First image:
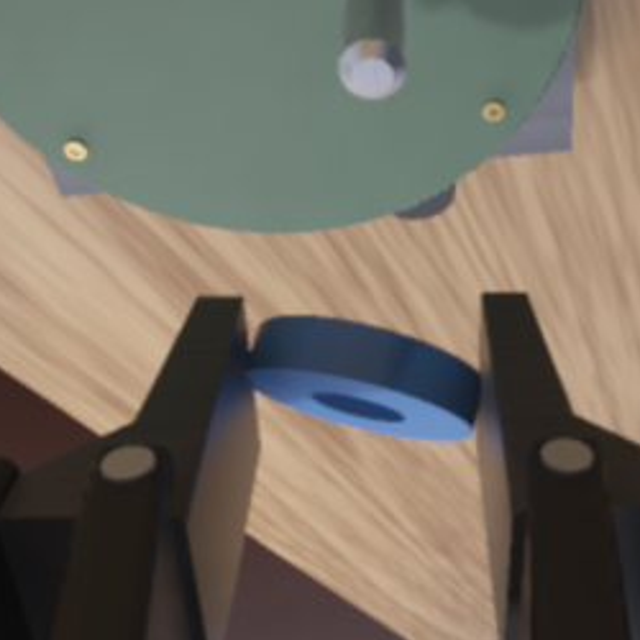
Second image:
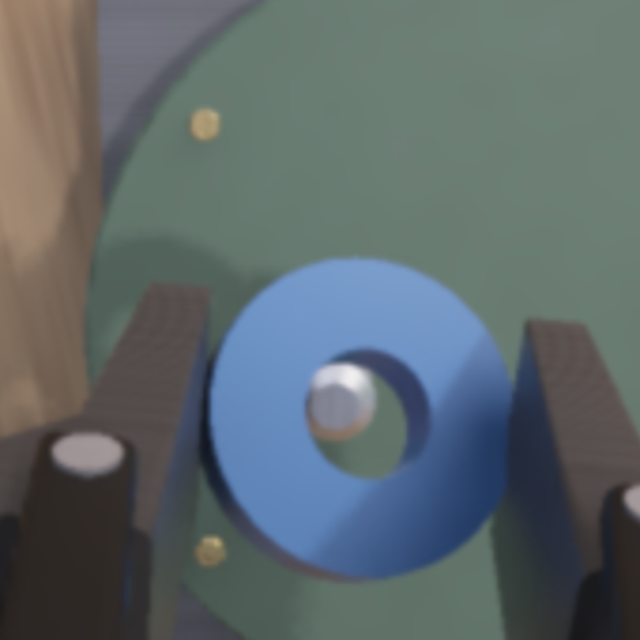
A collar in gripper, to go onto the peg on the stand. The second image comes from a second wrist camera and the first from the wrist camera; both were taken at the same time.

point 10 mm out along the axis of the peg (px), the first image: (371, 113)
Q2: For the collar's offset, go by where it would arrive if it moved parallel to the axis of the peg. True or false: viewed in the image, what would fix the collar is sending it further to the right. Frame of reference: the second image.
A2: False
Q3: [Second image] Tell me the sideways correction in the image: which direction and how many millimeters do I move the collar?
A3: Left, 1 mm
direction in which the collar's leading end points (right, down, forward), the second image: [-0.31, 0.27, 0.91]
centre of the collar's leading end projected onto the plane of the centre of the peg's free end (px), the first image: (375, 135)
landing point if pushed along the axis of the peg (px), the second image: (342, 326)
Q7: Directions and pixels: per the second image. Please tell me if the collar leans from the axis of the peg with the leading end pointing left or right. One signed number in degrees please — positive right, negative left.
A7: -17
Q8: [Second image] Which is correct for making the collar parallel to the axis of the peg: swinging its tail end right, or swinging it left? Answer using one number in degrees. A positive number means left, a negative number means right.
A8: 17
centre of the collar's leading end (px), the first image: (371, 356)
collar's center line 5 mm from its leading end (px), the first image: (361, 394)
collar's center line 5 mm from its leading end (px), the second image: (363, 417)
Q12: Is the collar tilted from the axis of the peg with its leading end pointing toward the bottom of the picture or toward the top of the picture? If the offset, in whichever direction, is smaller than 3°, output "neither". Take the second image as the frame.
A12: down
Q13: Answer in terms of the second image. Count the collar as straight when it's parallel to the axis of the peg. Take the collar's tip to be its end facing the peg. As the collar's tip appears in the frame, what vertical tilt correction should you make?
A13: Tip tilted up
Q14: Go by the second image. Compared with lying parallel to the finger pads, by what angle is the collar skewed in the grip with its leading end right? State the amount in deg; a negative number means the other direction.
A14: -14
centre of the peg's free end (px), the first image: (372, 76)
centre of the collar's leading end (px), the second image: (346, 426)
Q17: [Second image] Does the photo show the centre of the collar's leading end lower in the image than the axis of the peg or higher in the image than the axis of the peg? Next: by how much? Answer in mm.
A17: higher, 10 mm
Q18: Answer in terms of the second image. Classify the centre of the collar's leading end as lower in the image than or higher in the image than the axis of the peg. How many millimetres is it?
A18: higher, 10 mm
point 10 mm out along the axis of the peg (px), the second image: (335, 426)
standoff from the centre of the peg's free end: 49 mm
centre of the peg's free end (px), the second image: (335, 406)
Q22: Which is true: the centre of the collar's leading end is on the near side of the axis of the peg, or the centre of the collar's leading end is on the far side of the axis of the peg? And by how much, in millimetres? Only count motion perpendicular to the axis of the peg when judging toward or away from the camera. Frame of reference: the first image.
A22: far side, 11 mm
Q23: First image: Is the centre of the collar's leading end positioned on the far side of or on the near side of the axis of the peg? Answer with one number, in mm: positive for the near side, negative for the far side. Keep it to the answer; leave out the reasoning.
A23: -11
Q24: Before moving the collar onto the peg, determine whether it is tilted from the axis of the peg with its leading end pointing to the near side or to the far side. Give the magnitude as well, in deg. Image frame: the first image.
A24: near side, 28°
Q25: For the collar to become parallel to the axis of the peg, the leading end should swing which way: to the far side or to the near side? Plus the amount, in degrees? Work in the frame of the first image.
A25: far side, 28°
